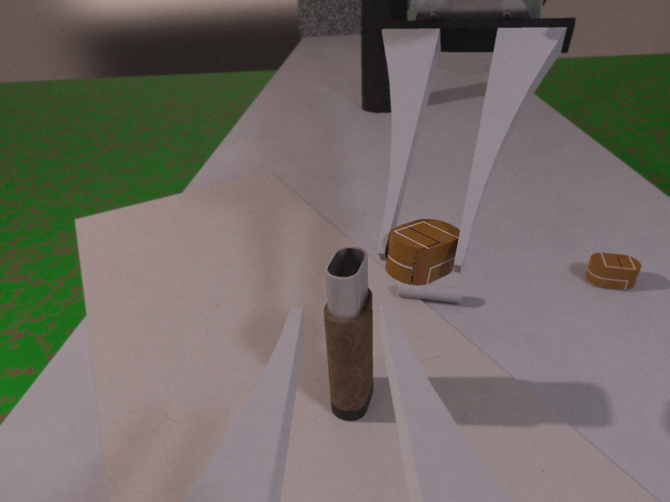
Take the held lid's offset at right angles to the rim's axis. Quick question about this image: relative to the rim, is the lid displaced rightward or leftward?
It's displaced rightward.
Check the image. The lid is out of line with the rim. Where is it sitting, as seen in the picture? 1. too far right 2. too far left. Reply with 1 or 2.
1
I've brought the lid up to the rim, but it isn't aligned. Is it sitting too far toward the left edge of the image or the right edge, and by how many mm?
The right edge, 31.8 mm
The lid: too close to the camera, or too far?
Too close
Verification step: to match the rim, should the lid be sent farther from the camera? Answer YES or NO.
YES
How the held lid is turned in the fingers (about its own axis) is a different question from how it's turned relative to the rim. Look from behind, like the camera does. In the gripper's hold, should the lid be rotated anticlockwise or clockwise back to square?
It should be rotated anticlockwise by 28 degrees.
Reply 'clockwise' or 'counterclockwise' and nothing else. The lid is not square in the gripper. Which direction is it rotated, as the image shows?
clockwise
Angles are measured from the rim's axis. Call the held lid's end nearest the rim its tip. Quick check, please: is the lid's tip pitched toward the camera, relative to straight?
Yes
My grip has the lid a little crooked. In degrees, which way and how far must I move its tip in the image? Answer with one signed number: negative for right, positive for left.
-7°
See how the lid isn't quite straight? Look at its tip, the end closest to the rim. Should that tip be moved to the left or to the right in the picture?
Right
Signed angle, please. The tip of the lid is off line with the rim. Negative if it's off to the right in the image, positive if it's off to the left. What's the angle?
7°
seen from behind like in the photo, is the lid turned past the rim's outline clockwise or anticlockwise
clockwise
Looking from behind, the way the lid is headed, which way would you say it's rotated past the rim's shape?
Clockwise.
